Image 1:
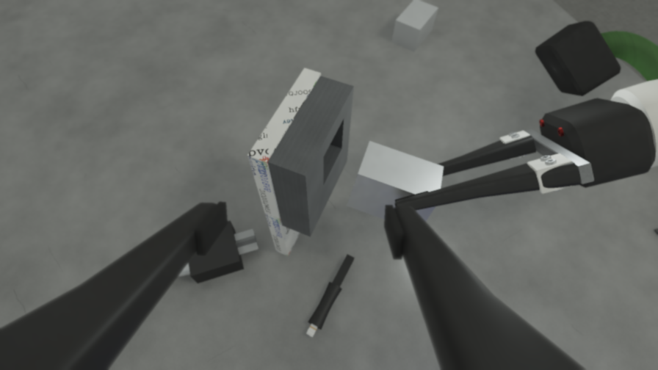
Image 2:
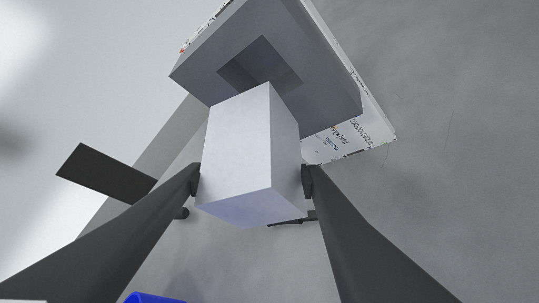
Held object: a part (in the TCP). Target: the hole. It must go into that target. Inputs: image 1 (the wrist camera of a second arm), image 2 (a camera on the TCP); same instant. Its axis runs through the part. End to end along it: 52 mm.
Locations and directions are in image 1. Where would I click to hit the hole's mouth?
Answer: (333, 152)
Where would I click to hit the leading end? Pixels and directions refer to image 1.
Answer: (357, 173)
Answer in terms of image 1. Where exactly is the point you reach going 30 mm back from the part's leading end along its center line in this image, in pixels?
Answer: (399, 188)
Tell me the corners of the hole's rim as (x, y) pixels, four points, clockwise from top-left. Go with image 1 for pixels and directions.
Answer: (343, 117), (341, 148), (323, 185), (323, 157)
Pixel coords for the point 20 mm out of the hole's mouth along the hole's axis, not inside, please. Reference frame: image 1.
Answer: (360, 162)
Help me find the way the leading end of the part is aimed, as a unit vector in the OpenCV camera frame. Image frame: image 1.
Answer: [-0.94, -0.34, 0.06]
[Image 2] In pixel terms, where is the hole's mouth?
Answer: (260, 77)
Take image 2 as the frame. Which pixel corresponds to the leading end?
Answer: (256, 115)
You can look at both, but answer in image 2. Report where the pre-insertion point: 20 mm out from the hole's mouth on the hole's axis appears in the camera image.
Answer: (254, 102)
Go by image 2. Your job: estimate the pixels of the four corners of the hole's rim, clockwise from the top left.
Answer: (215, 71), (262, 34), (304, 83), (258, 110)
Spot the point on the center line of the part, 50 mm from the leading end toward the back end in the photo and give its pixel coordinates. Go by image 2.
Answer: (254, 206)
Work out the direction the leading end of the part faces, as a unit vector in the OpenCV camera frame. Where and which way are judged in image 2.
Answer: [-0.01, -0.83, 0.56]
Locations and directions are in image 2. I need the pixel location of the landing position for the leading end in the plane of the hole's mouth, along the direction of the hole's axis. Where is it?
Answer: (261, 90)
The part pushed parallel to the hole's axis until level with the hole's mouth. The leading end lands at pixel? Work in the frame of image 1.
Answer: (330, 163)
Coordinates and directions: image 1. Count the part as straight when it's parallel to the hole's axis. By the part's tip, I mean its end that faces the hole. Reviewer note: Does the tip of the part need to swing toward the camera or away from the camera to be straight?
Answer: The tip needs to swing 8° away from the camera.
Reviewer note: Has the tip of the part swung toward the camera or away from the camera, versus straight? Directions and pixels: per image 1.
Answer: The tip has swung 8° toward the camera.
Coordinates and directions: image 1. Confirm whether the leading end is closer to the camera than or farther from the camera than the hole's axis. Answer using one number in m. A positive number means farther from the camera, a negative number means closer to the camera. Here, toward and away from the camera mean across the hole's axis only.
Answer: 0.003
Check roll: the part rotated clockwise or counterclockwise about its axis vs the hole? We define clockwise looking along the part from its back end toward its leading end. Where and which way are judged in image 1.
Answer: Clockwise
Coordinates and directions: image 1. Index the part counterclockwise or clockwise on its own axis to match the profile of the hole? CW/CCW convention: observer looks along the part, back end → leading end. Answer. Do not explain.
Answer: Counterclockwise
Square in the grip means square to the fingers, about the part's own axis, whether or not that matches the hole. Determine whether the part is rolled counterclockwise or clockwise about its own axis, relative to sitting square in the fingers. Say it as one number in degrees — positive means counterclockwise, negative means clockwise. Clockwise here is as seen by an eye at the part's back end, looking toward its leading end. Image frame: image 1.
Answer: 28
